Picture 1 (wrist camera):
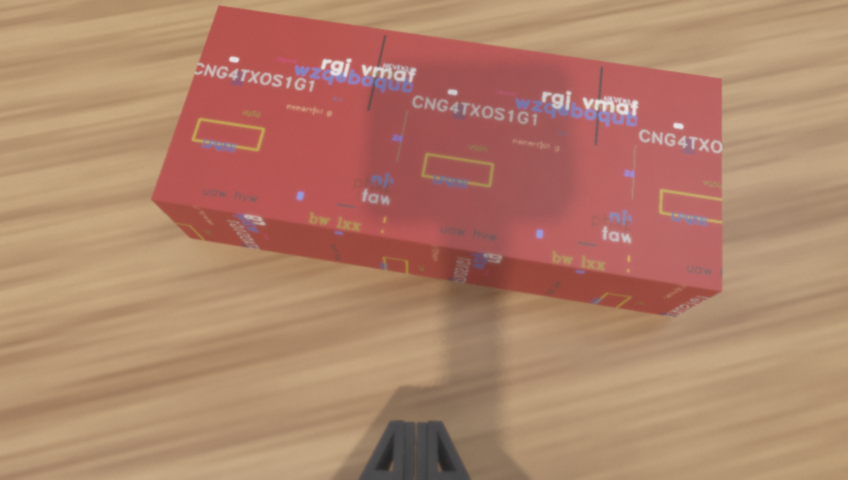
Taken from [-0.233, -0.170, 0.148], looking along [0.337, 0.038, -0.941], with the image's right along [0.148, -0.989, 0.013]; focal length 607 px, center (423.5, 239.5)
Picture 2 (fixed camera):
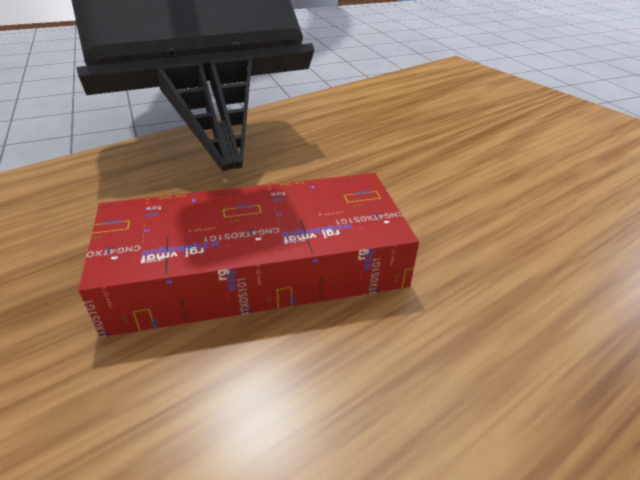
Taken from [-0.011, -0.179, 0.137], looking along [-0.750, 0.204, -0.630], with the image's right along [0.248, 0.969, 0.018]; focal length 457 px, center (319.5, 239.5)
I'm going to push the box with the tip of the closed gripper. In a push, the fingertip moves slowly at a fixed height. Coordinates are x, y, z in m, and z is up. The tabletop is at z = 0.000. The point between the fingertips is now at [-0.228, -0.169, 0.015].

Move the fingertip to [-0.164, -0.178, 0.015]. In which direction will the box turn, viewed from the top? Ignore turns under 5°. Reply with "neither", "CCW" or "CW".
CCW

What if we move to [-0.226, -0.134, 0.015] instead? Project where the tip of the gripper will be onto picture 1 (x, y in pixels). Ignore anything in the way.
[256, 399]

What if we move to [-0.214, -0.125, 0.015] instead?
[227, 338]
